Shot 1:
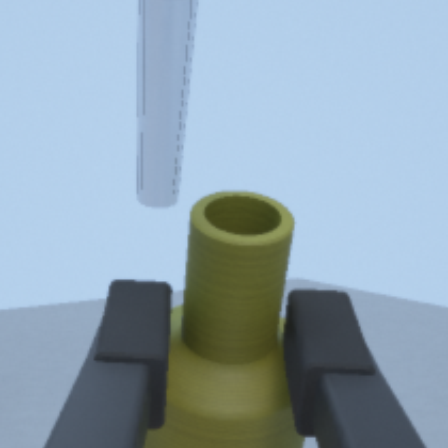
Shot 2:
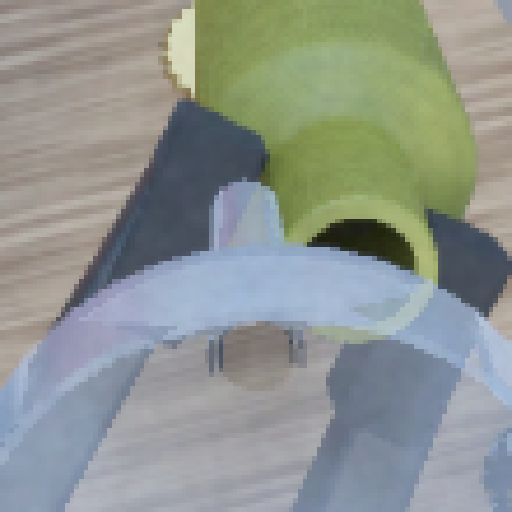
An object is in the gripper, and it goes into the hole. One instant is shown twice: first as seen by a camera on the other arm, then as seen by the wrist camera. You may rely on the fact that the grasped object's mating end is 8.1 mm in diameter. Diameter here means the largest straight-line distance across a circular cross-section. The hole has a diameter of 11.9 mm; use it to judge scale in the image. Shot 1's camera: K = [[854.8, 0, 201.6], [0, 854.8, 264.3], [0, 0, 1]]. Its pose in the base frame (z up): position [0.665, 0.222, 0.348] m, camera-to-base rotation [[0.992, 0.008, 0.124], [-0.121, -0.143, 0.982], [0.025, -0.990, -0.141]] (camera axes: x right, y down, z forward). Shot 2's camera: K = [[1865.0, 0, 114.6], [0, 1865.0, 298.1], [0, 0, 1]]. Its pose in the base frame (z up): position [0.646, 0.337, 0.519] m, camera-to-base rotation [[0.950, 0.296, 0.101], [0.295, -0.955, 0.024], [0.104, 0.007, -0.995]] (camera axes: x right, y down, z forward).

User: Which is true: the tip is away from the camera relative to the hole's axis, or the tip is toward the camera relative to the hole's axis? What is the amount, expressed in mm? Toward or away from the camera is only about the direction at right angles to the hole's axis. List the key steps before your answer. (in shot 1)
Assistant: Shot 1: tip at [157, 197], hole at [242, 214]
Shot 2: tip at [245, 211], hole at [357, 272]
Let g be the gap along the axis, d the offset away from shot 1's camera, and s the offset to the right in shot 1
s ≈ -13.2 mm
In shot 1 it looks 1.1 mm out along the axis: 0.87 g + 0.5 d + 0.03 s = 1.1
In shot 2 it looks -8.1 mm out along the axis: 0.42 g - 0.7 d + 0.58 s = -8.1
Solving: g = 1.0 mm, d = 1.2 mm
So: 1.2 mm away
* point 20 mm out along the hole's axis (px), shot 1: [257, 91]
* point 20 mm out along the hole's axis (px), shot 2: [375, 364]
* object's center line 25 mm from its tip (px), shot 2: [254, 322]
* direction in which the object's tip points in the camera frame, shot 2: [0.03, -0.42, 0.91]
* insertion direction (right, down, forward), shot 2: [0.03, -0.42, 0.91]
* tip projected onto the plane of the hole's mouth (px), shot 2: [245, 207]
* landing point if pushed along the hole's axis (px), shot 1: [157, 203]
